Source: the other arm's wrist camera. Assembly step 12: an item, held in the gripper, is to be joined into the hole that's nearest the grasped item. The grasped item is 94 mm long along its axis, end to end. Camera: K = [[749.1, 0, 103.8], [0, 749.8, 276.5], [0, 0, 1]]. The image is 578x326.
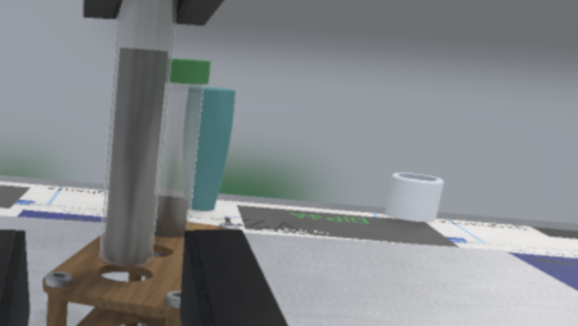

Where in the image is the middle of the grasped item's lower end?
(125, 262)
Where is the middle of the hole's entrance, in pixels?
(125, 272)
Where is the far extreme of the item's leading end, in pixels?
(125, 255)
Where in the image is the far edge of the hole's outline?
(126, 264)
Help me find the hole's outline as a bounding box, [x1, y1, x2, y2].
[97, 264, 153, 281]
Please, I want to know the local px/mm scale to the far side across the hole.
1.2
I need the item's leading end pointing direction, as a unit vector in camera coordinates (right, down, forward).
[-0.08, 0.95, 0.30]
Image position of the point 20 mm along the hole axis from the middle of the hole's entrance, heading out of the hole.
(131, 195)
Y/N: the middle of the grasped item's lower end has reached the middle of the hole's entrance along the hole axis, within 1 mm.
No
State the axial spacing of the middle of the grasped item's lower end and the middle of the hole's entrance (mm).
3
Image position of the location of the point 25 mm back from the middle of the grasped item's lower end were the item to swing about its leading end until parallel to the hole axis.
(133, 163)
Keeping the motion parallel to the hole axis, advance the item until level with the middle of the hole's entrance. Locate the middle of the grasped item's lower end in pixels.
(124, 272)
